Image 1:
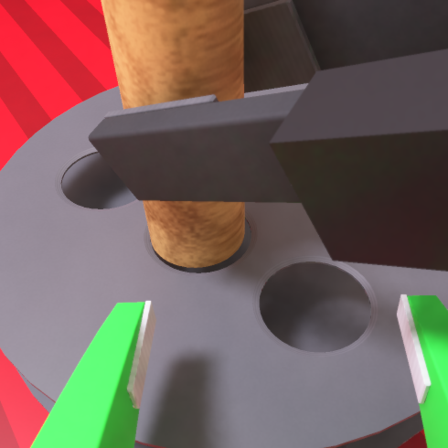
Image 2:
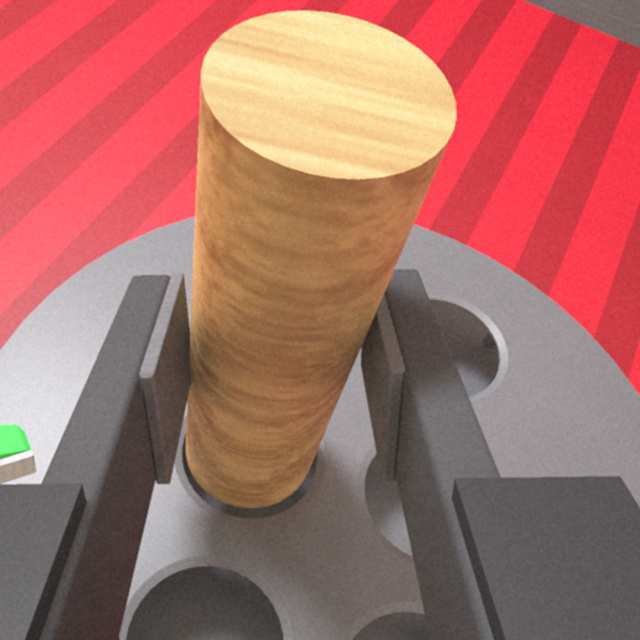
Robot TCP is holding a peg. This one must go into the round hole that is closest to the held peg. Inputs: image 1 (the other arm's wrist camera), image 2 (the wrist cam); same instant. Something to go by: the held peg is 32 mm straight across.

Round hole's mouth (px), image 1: [201, 232]
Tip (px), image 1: [197, 231]
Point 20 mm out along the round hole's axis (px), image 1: [196, 188]
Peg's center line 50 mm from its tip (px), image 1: [184, 101]
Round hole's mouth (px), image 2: [250, 452]
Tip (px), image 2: [249, 447]
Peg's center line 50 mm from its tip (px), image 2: [274, 334]
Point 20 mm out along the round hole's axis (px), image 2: [259, 414]
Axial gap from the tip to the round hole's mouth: 0 mm
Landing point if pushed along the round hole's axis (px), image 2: [249, 448]
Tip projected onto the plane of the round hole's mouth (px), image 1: [197, 232]

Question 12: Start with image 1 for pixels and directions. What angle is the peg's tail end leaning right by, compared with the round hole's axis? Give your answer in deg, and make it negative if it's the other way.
0

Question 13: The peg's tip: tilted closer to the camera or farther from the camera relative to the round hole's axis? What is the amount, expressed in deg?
0°
